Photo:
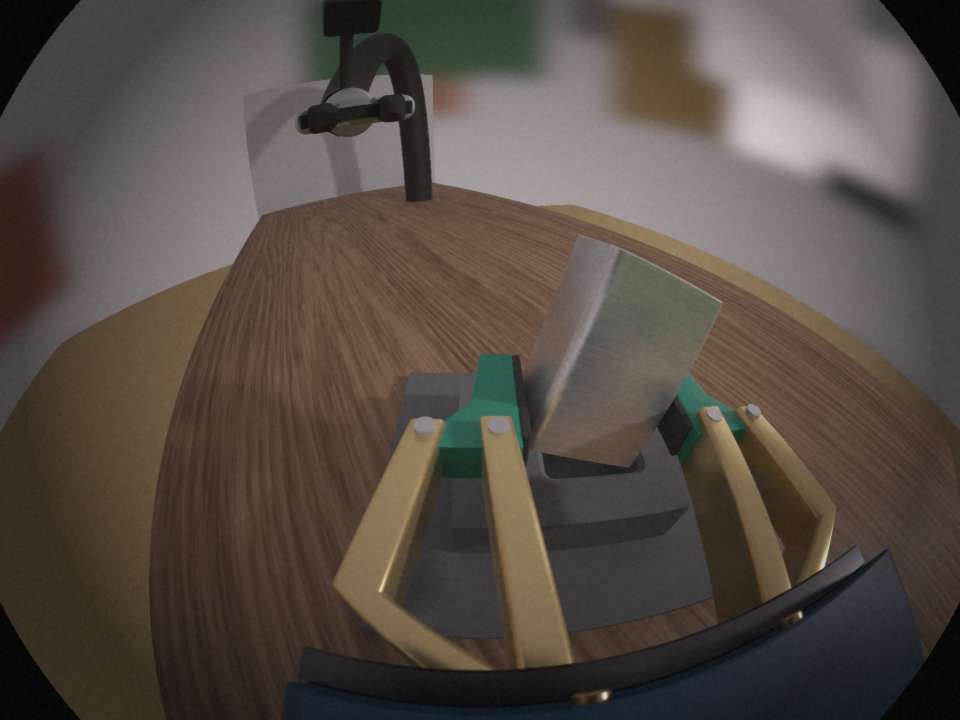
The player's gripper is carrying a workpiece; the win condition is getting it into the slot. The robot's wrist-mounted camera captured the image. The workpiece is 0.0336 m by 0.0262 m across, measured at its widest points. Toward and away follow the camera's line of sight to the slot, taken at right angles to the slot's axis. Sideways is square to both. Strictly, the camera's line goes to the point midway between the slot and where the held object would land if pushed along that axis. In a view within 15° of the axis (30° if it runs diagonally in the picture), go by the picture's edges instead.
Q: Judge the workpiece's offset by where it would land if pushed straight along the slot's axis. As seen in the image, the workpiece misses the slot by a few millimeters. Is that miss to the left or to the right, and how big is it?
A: To the left, 6.5 mm
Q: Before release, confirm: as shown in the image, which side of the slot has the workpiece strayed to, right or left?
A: Left
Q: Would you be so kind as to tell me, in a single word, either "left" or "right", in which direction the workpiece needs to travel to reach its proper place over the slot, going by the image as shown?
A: right
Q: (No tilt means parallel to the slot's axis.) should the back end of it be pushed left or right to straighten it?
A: left
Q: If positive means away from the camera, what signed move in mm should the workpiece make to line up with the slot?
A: +16.0 mm
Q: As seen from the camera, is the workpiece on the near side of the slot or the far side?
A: near
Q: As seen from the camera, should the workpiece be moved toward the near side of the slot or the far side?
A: far
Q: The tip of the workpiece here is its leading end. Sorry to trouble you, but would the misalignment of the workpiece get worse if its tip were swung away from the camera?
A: No
